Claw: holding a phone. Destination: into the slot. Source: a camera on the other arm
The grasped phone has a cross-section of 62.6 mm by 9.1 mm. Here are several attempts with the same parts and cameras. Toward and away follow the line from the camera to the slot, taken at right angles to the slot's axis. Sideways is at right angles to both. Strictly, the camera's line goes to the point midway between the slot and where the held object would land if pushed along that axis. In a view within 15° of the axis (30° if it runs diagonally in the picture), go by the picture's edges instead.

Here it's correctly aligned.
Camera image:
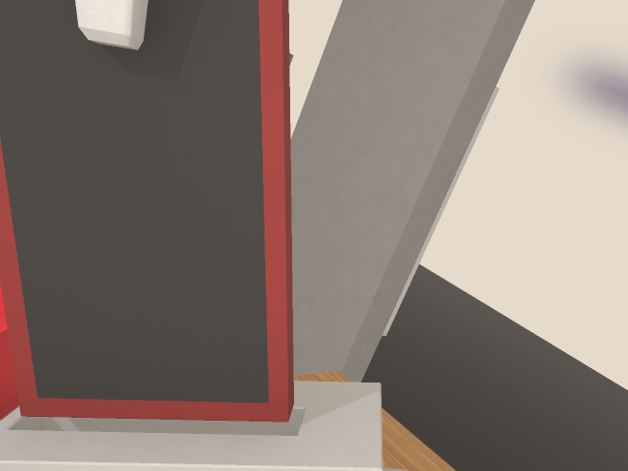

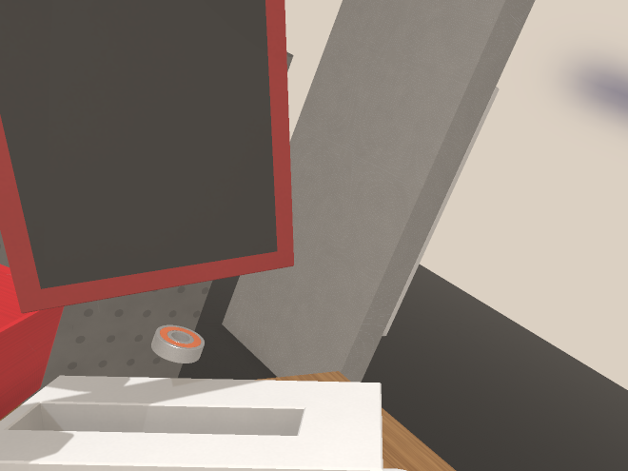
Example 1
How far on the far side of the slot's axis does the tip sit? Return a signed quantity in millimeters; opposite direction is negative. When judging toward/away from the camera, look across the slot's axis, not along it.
10
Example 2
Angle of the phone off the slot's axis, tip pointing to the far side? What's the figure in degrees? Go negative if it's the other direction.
7.7
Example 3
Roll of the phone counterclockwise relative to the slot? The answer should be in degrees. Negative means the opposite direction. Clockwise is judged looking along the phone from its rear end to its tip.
30.3
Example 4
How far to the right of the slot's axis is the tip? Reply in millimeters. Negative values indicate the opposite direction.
4
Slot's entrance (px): [162, 417]

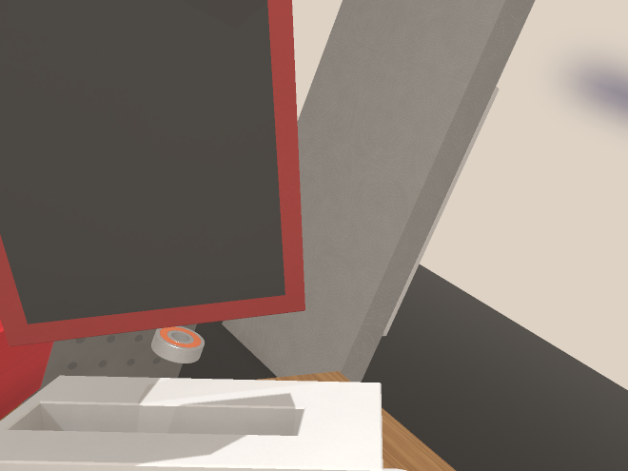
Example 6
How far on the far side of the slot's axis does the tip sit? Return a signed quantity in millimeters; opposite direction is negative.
-1
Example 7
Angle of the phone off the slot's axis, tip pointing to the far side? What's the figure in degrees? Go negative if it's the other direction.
10.8
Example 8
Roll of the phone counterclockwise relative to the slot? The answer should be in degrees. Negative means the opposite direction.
16.4
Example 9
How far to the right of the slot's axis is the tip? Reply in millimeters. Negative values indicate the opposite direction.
3
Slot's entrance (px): [162, 417]
